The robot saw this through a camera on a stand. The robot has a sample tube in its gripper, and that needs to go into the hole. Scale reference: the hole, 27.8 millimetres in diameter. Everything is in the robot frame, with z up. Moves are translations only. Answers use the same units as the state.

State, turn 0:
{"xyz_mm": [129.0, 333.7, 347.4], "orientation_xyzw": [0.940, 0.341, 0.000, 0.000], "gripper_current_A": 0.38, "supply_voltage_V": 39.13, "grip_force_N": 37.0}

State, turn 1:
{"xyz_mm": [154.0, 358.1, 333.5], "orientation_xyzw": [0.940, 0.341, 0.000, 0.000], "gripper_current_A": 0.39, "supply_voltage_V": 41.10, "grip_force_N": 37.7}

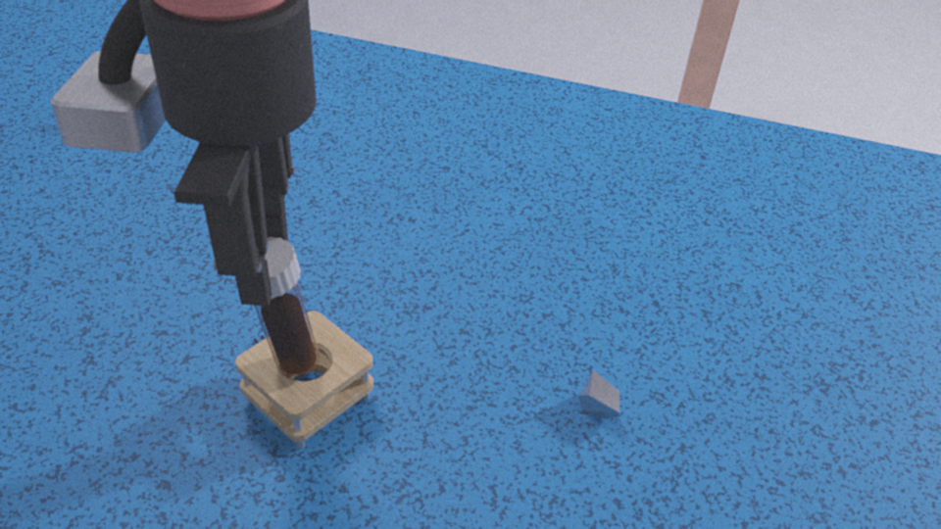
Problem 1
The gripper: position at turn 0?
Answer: [129.0, 333.7, 347.4]
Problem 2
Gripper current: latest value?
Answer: 0.39 A
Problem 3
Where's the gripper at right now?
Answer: [154.0, 358.1, 333.5]
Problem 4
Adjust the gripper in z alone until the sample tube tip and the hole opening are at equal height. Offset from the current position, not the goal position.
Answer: [0.0, 0.0, -3.9]
